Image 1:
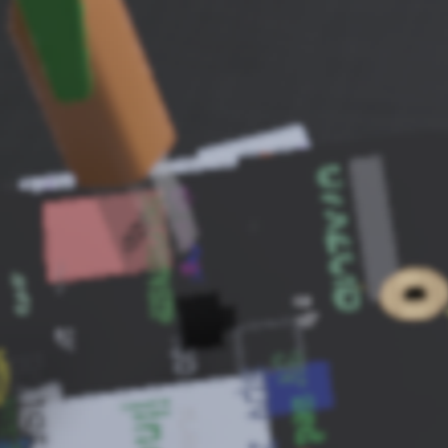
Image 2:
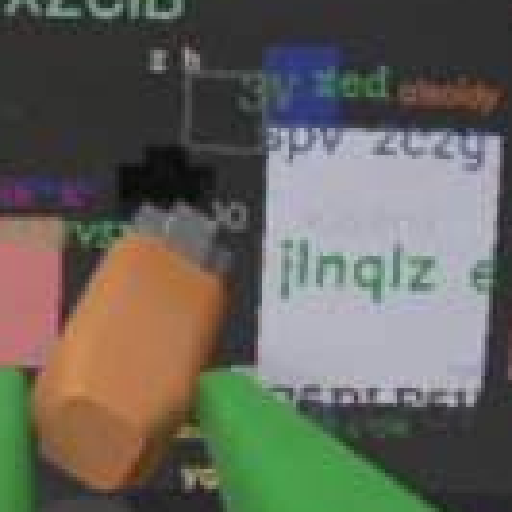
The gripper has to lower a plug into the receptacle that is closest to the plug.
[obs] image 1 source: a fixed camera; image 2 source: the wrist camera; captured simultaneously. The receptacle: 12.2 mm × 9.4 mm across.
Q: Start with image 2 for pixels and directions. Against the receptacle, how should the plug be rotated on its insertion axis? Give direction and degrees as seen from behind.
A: Anticlockwise 27°
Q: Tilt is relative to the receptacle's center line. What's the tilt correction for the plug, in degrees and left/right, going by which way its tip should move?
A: 14° left
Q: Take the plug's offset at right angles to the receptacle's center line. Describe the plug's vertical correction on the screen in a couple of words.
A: Move it up
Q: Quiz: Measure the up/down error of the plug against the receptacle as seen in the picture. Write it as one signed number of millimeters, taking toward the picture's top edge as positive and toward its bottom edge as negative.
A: -3.8 mm
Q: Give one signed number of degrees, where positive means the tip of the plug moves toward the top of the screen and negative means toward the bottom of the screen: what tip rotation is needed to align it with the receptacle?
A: -11
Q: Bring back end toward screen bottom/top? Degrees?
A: Toward screen top, 11°
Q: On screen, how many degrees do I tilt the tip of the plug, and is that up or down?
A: 11°, down
